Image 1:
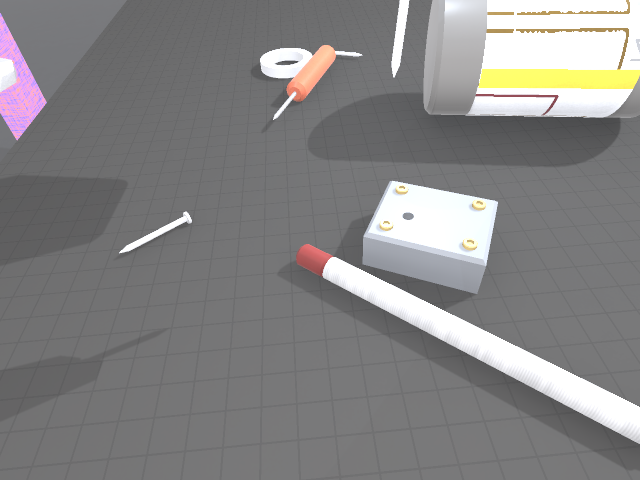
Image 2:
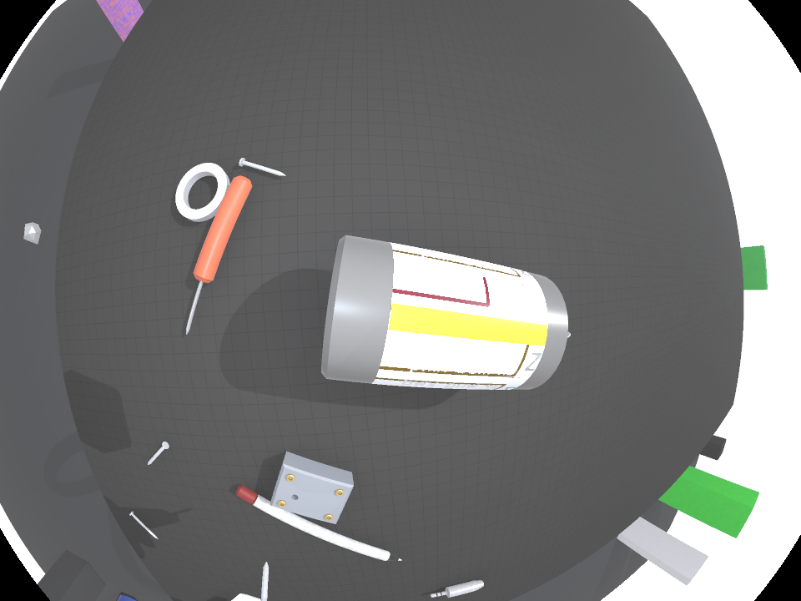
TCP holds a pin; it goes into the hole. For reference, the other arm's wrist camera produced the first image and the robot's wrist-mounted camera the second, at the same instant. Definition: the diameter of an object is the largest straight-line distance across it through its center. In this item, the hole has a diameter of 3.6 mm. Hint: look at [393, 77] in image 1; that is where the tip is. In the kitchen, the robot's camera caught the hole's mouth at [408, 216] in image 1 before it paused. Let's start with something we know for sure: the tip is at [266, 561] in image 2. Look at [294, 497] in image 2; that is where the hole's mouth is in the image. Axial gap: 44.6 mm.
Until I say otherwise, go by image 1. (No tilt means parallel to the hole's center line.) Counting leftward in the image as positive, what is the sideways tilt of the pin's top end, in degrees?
-4°

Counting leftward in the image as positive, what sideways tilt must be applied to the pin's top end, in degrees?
4°

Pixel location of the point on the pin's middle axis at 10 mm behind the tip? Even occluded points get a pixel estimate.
[399, 34]

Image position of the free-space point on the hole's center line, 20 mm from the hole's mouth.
[414, 162]

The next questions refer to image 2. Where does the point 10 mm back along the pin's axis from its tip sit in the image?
[265, 581]

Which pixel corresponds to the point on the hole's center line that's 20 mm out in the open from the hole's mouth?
[291, 523]

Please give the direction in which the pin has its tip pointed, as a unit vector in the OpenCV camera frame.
[-0.29, -0.01, 0.96]

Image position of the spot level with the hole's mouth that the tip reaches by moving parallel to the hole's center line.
[280, 495]

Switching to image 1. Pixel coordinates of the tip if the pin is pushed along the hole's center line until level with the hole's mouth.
[384, 215]
